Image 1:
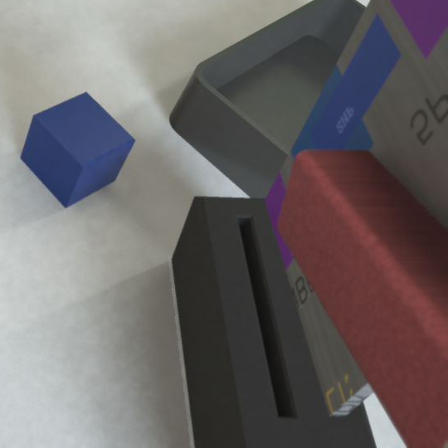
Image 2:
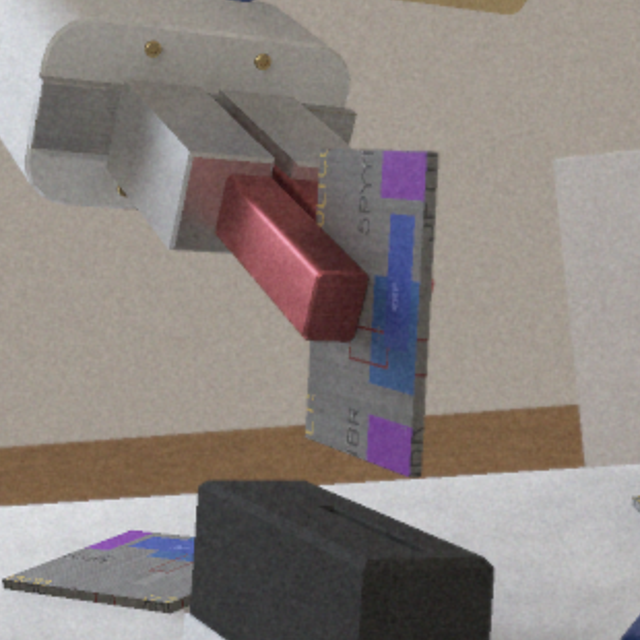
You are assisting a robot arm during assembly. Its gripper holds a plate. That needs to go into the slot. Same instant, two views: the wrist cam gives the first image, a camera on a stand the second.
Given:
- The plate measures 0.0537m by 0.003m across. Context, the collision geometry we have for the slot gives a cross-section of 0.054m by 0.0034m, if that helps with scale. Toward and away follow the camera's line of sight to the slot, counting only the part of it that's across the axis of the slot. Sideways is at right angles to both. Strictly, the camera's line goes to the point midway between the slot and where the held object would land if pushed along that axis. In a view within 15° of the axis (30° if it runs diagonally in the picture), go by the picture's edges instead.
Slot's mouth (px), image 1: (263, 305)
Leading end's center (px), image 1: (299, 295)
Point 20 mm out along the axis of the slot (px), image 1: (291, 262)
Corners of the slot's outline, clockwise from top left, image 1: (237, 216), (250, 216), (294, 416), (279, 415)
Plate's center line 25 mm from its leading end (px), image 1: (349, 228)
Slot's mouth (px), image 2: (374, 527)
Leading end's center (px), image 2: (359, 456)
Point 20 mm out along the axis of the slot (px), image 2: (379, 439)
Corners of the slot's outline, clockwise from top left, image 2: (320, 506), (333, 506), (434, 551), (420, 551)
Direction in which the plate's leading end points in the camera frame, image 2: [-0.05, 1.00, 0.02]
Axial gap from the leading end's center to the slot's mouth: 15 mm
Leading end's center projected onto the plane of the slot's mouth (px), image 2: (355, 523)
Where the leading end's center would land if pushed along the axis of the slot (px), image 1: (276, 326)
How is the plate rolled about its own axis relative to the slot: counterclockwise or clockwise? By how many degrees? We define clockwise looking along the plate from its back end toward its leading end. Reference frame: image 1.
2° counterclockwise
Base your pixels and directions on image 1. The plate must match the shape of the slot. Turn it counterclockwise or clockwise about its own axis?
Clockwise
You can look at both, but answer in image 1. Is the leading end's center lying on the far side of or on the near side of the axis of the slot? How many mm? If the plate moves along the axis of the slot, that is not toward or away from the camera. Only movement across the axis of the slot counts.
3 mm to the near side
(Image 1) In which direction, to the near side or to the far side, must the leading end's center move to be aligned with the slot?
Far side
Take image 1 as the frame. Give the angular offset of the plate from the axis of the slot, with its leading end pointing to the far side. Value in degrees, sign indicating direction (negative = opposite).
-2
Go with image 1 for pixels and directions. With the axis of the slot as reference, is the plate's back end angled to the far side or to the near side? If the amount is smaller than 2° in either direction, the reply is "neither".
neither
